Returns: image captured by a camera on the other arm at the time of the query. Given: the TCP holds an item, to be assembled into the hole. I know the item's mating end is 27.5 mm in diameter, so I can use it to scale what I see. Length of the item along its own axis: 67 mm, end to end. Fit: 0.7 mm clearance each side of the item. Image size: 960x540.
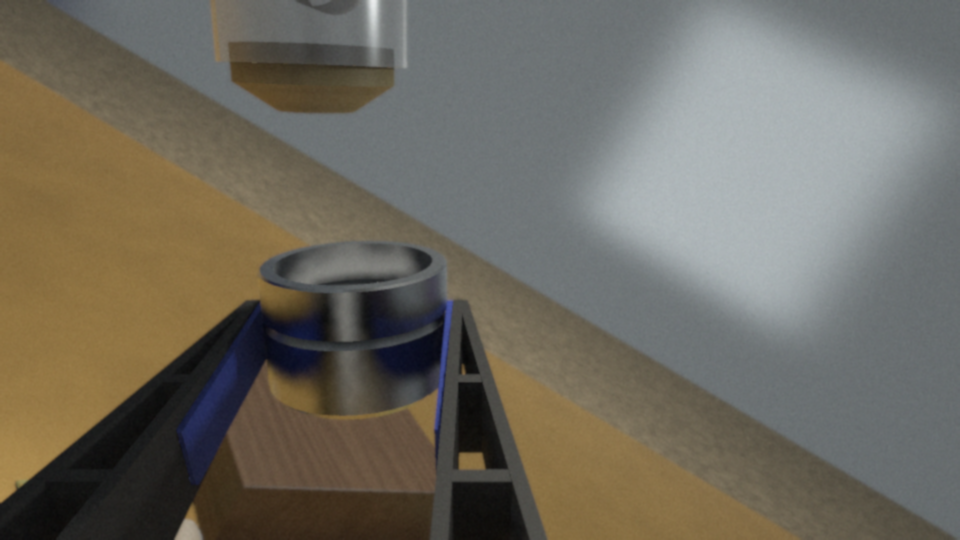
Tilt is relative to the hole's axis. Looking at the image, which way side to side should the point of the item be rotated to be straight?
Right
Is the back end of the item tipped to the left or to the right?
right
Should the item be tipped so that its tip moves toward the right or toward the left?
Its tip should move toward the right.
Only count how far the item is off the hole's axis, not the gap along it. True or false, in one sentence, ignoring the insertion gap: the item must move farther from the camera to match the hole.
False, it must not move farther from the camera.
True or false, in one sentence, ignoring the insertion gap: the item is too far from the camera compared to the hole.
True, it is too far from the camera.
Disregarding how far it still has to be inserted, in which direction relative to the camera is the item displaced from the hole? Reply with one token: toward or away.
away
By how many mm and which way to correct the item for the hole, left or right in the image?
5.0 mm right
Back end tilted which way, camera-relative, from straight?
Toward the camera.
